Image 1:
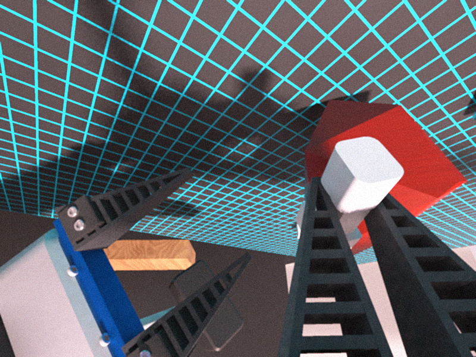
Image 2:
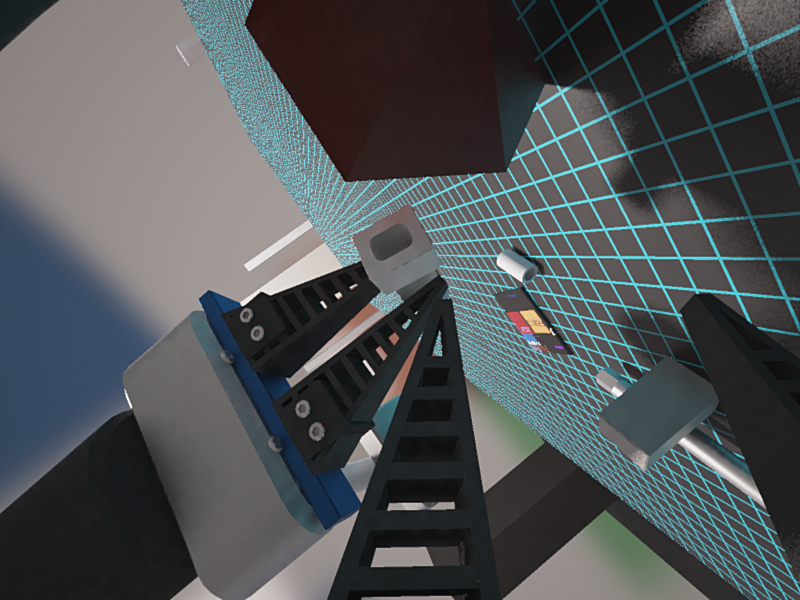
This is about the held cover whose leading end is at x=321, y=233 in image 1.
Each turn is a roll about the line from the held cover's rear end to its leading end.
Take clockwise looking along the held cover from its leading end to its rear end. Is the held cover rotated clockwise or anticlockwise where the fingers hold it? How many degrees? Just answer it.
13° clockwise
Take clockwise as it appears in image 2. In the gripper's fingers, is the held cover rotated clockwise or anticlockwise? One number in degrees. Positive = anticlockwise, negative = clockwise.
-13
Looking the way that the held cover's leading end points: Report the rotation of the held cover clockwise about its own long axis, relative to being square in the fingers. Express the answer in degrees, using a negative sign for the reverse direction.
-13
